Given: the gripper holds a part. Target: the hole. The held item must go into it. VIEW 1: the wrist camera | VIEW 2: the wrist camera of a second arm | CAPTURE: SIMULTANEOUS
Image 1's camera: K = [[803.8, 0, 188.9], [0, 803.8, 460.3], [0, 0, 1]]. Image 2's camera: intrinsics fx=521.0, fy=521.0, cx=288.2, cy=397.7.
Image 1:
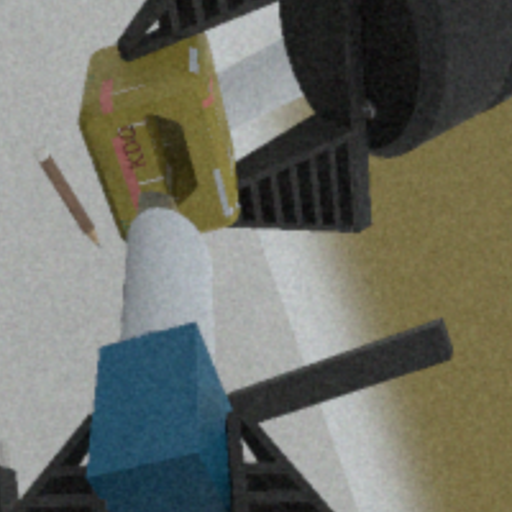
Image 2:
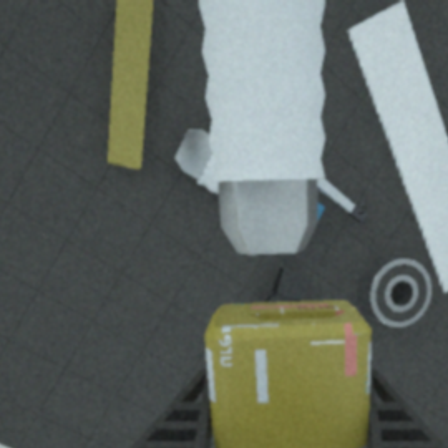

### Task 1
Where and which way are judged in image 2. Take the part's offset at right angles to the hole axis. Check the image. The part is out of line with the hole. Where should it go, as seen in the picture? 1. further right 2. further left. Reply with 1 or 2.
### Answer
1
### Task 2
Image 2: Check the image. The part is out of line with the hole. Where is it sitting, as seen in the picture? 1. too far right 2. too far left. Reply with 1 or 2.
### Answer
2
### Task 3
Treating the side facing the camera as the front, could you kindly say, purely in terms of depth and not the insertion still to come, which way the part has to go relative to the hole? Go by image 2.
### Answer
Toward the front
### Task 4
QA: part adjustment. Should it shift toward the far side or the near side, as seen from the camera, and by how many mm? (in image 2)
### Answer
Near side, 2 mm
